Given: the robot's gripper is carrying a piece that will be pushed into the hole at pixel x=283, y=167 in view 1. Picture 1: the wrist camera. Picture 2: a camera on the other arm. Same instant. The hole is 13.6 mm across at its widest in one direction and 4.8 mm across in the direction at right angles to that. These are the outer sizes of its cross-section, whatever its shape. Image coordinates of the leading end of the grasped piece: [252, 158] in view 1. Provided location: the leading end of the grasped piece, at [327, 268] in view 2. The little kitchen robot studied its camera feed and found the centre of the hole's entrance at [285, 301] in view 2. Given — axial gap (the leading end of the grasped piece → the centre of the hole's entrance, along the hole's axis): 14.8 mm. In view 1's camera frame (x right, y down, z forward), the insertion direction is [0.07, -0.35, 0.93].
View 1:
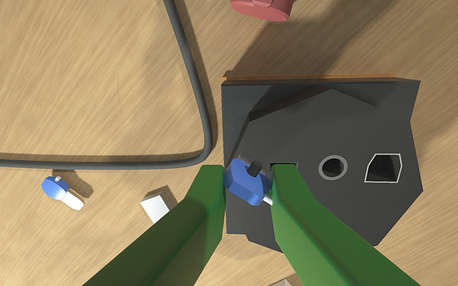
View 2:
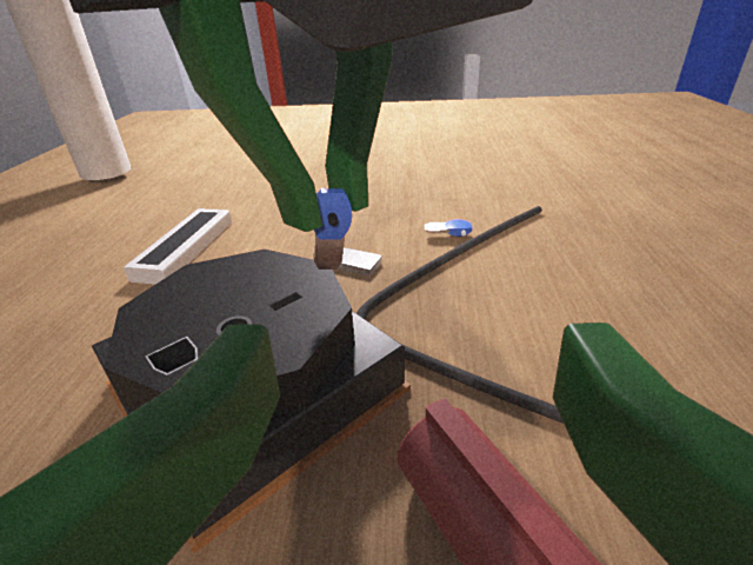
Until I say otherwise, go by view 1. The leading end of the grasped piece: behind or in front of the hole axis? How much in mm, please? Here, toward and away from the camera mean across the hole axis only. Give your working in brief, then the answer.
View 1: leading end at [252, 158], hole at [283, 167]
View 2: leading end at [327, 268], hole at [285, 301]
Let g be the gap along the axis, d the offset away from view 1's camera, and s the offset to the right in view 1
s ≈ -13.5 mm
In view 1 it looks -7.5 mm out along the axis: 0.47 g + 0.88 d + 0.1 s = -7.5
In view 2 it looks 10.3 mm out along the axis: 0.82 g + 0.45 d - 0.35 s = 10.3
Solving: g = 15.0 mm, d = -15.0 mm
=> 15.0 mm in front
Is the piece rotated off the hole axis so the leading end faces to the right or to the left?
Right
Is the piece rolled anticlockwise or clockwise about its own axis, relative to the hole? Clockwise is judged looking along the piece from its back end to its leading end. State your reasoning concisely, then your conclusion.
Across its leading end, its midline runs from [245, 154] to [260, 163]
Matched to the hole, that would run from [244, 158] to [261, 159]
So it's rolled about 30° clockwise
=> Clockwise
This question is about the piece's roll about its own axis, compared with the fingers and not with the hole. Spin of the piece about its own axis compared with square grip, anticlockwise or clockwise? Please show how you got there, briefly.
Across its leading end, its midline runs from [245, 154] to [260, 163]
Square in the fingers, that would run from [244, 158] to [261, 158]
So it's rolled about 32° clockwise
=> Clockwise
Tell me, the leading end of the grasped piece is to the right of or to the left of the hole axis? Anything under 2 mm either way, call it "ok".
Left
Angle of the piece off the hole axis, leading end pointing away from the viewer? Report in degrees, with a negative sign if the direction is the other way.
+9
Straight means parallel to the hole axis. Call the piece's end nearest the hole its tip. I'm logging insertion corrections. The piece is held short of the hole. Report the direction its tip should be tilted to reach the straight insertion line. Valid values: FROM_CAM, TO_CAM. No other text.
TO_CAM
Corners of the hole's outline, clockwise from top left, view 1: [270, 163], [297, 163], [296, 171], [270, 171]
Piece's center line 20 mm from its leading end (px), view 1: [248, 174]
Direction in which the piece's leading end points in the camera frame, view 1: [0.18, -0.22, 0.96]
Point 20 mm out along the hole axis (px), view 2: [278, 262]
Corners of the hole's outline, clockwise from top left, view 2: [269, 305], [295, 292], [301, 296], [275, 310]
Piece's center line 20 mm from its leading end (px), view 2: [330, 227]
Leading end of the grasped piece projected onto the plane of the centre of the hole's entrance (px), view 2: [331, 296]
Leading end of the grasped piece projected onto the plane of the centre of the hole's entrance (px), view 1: [252, 146]
